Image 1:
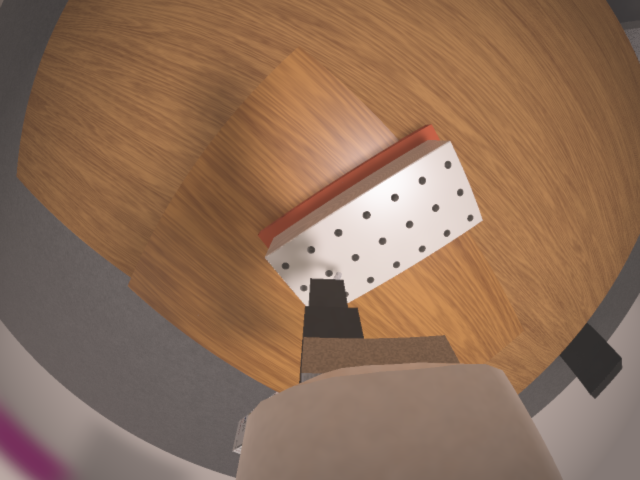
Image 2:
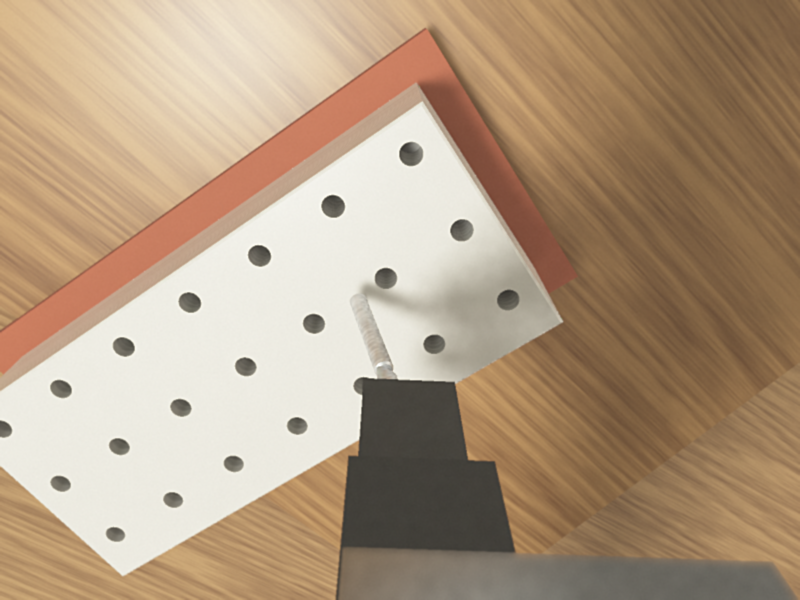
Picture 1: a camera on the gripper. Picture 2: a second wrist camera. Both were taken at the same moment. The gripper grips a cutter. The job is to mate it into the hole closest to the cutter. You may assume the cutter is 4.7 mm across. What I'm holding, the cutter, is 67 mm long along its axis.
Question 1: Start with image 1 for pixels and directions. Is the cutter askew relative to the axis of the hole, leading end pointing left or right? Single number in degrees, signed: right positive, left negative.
+13
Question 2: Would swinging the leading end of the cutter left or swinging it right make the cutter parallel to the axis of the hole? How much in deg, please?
13° left
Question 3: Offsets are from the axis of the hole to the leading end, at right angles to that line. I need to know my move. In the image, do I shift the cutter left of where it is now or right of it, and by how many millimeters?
Left of it, 7.8 mm
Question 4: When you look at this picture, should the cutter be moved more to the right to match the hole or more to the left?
left
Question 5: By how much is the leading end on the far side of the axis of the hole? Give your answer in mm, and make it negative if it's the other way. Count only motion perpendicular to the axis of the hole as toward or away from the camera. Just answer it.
-2.3
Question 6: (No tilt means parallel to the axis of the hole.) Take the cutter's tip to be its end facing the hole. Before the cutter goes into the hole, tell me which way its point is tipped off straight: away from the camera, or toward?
Away
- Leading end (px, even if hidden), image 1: (339, 274)
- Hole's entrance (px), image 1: (328, 273)
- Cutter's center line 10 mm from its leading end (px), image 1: (336, 278)
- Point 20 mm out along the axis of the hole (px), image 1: (329, 286)
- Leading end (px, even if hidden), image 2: (357, 299)
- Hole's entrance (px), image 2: (385, 278)
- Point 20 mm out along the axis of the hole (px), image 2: (385, 308)
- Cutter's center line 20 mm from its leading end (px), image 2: (374, 344)
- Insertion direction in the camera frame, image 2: [-0.01, -0.40, 0.92]
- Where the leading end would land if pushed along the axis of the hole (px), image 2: (358, 289)
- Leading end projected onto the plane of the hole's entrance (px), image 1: (338, 269)
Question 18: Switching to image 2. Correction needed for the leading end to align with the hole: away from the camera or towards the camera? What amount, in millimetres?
3.7 mm towards
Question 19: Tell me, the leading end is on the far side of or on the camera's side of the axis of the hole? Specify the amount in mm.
3.7 mm to the far side
